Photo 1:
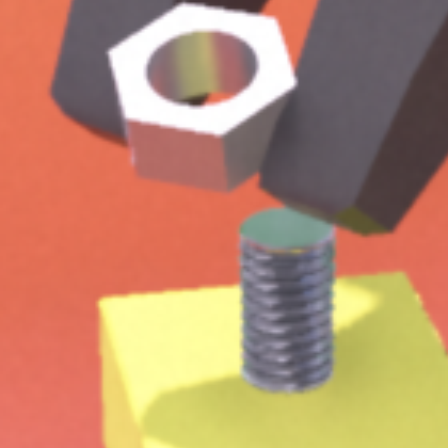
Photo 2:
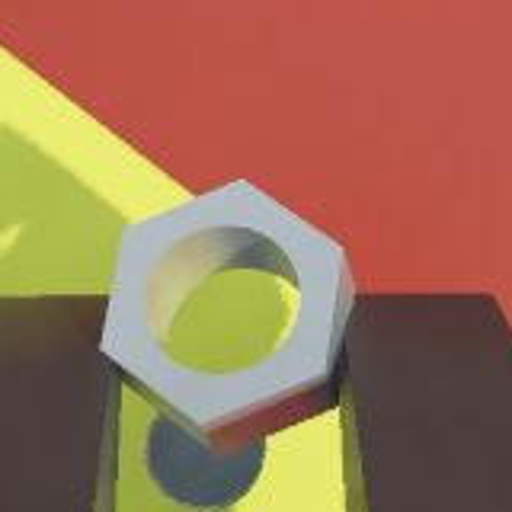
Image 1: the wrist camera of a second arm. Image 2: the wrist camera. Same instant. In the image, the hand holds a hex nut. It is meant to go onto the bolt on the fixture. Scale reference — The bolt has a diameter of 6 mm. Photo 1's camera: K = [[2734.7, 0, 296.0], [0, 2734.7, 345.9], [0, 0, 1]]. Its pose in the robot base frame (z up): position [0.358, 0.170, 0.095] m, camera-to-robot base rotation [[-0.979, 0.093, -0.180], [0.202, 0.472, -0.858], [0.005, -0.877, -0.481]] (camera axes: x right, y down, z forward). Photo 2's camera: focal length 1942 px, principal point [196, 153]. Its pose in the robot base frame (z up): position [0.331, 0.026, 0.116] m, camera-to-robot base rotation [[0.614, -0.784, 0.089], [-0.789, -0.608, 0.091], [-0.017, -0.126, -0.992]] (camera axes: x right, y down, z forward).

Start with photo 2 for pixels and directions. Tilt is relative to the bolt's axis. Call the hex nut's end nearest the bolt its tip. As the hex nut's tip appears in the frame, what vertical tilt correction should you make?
Tip tilted up
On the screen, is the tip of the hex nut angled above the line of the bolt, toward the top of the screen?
No
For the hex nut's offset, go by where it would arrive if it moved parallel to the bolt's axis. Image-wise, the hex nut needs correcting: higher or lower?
Lower
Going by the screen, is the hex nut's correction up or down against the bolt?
The correction is down on the screen.
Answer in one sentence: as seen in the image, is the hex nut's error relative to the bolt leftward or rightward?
Its error is rightward.
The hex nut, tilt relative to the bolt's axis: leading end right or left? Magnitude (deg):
Right, 9.4°
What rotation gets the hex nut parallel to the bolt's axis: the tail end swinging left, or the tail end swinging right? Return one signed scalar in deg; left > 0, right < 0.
-9.4
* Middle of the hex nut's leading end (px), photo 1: [209, 132]
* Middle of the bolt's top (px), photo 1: [287, 226]
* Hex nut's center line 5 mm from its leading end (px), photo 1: [202, 69]
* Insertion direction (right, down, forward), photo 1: [-0.01, 0.88, 0.48]
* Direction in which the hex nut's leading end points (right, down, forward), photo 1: [0.07, 0.66, 0.75]
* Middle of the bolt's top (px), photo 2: [205, 449]
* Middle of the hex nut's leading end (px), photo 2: [240, 338]
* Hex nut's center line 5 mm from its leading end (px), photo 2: [221, 299]
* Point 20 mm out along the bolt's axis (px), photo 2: [198, 462]
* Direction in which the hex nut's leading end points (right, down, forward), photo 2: [0.18, 0.42, 0.89]
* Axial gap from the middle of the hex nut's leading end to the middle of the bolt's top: 7.4 mm
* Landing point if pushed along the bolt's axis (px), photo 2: [239, 343]
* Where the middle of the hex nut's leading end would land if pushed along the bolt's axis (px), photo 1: [211, 246]
